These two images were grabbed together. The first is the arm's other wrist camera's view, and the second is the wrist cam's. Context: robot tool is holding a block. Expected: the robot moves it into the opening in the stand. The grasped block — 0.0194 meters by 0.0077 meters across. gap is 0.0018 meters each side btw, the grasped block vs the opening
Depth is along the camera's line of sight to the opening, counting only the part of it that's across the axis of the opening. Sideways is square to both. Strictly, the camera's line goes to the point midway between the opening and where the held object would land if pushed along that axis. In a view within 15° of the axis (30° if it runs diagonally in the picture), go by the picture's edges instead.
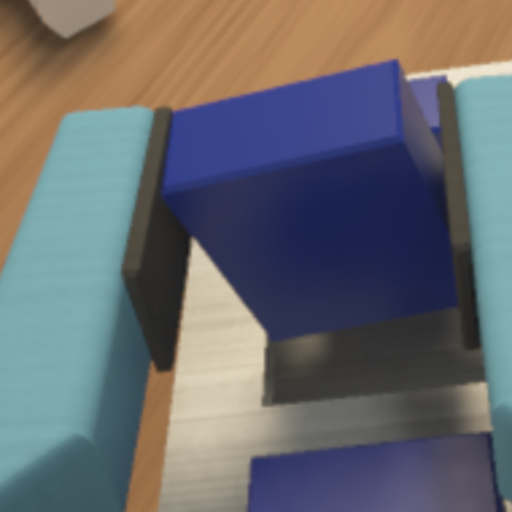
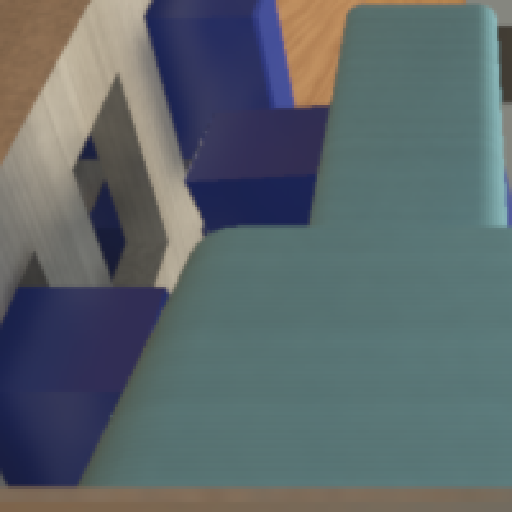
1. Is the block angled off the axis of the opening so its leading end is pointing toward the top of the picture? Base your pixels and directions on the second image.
No
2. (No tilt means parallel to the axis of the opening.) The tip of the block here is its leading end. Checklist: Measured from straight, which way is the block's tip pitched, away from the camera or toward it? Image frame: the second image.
The tip is pitched 10° away from the camera.
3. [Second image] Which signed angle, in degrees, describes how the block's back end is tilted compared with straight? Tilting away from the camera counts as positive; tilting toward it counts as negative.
-10°
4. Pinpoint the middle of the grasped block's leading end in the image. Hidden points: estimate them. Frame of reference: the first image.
[375, 282]
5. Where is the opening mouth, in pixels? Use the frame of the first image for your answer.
[381, 334]
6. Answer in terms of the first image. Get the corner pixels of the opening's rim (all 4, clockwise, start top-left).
[267, 294], [492, 267], [508, 380], [261, 407]
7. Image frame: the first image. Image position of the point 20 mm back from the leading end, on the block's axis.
[300, 157]
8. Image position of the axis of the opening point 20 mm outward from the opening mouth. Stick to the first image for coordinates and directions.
[345, 202]
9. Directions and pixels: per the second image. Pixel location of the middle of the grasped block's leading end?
[231, 223]
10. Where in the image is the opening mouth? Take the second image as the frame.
[126, 210]
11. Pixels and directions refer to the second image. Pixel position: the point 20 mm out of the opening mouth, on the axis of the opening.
[347, 207]
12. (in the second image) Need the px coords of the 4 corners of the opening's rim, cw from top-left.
[118, 70], [169, 241], [134, 347], [71, 169]
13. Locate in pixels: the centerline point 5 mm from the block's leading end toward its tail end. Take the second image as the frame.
[283, 221]
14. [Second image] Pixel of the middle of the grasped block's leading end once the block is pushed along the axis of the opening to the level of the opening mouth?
[125, 225]
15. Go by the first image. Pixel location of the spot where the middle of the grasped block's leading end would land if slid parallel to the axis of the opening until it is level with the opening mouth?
[391, 342]
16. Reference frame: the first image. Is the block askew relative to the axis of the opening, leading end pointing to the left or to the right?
Right
